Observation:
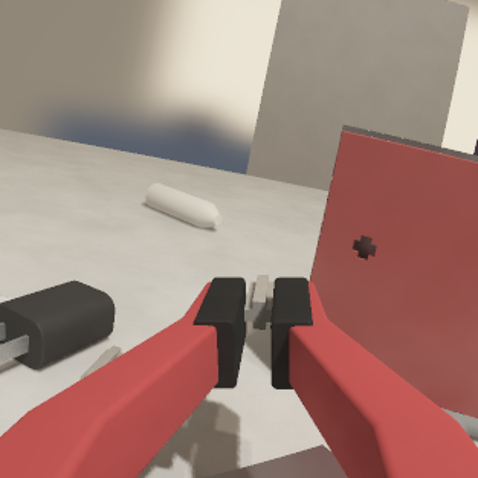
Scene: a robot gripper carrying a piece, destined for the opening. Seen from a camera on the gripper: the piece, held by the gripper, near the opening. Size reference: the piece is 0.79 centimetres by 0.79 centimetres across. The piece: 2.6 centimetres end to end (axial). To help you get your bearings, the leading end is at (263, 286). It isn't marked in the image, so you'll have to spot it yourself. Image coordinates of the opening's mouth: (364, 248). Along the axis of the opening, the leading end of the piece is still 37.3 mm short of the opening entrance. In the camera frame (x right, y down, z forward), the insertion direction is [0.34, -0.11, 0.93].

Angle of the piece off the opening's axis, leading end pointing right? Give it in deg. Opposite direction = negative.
-20
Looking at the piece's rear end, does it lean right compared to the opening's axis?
yes
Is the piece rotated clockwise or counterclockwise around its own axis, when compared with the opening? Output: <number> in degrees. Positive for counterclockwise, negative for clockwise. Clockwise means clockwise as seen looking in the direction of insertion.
12
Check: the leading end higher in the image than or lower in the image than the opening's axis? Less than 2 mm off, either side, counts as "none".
lower
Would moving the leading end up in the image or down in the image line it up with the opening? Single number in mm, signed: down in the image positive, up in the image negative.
-7.6
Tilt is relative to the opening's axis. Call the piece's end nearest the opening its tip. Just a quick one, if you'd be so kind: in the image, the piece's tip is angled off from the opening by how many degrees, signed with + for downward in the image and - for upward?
-4°
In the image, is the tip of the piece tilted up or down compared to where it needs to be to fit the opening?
up
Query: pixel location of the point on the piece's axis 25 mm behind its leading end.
(259, 314)
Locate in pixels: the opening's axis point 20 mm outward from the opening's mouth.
(351, 258)
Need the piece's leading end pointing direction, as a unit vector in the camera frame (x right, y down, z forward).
[0.00, -0.19, 0.98]
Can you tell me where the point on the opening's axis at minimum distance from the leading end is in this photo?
(337, 268)
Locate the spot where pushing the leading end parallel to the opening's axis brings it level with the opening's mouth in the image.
(301, 264)
